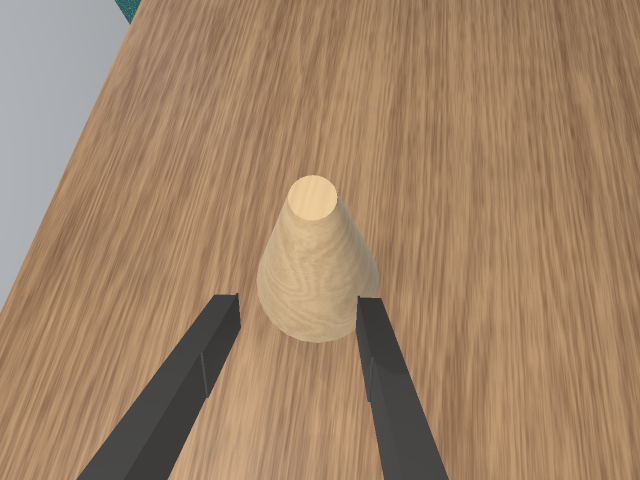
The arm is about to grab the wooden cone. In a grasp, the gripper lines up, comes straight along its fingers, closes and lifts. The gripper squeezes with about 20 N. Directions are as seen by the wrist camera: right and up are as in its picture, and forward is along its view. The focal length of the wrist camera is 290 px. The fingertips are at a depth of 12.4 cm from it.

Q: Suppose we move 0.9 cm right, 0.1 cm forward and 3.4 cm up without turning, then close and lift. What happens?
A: It's held firmly, and lifts cleanly.

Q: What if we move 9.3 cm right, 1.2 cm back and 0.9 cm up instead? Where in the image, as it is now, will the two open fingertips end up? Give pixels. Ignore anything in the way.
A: (472, 293) and (602, 296)

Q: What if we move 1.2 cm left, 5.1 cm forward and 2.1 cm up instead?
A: (243, 255) and (325, 256)

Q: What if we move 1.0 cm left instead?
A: (215, 310) and (332, 313)

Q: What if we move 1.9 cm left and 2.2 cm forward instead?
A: (213, 300) and (313, 302)
